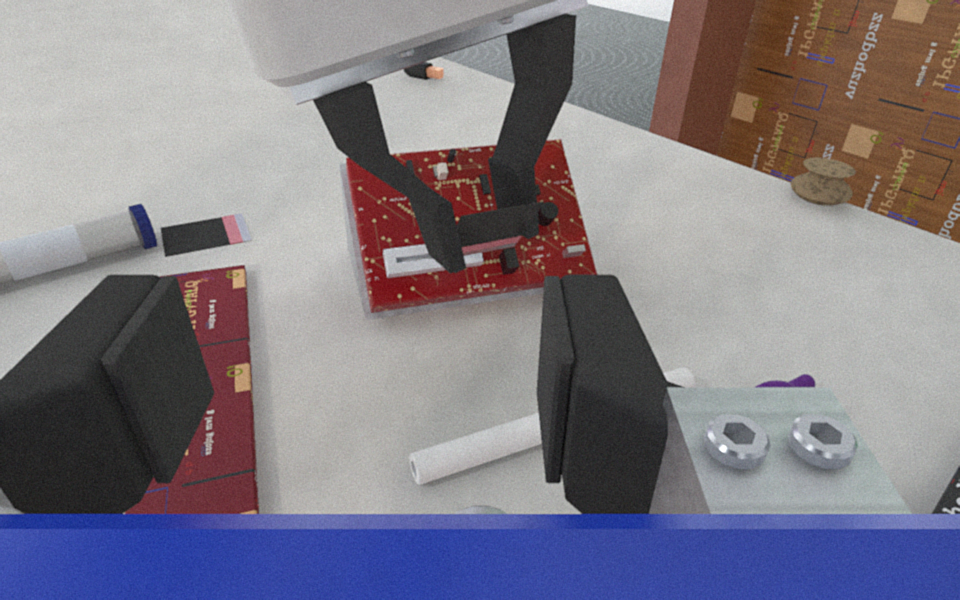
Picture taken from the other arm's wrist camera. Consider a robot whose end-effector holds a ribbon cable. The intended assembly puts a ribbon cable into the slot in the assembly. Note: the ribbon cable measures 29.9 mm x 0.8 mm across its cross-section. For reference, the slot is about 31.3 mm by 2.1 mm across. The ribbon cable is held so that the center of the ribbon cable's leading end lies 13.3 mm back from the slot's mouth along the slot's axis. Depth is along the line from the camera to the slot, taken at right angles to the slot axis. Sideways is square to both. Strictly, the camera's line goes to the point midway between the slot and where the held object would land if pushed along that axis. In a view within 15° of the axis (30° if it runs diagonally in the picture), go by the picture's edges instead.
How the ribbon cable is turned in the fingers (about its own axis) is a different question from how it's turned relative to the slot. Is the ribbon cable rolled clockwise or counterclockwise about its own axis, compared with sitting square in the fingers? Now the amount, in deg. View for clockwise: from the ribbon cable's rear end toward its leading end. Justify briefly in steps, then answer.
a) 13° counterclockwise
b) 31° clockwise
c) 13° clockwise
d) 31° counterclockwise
Across its leading end, its midline runs from (443, 258) to (513, 245)
Square in the fingers, that would run from (447, 266) to (509, 238)
So it's rolled about 13° clockwise
So: c
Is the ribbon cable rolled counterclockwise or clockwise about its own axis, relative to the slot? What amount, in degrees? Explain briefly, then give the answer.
Across its leading end, its midline runs from (443, 258) to (513, 245)
Matched to the slot, that would run from (443, 256) to (513, 247)
So it's rolled about 4° counterclockwise
So: Counterclockwise, 4°
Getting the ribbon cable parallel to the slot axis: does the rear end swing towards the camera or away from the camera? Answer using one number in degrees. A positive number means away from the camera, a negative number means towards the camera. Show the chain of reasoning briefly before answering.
If it were straight, the ribbon cable would be seen about 24° from end-on
It's seen about 25° from end-on
Its rear end leans 25 - 24 = 1° away from the camera, so its leading end points towards the camera
So: -1
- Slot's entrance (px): (434, 255)
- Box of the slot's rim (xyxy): [396, 248, 471, 262]
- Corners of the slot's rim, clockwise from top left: (396, 257), (470, 248), (471, 252), (396, 262)
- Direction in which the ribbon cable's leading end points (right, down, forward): [-0.21, 0.30, 0.93]
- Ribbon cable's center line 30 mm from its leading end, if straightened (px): (496, 221)
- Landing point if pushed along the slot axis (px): (472, 263)
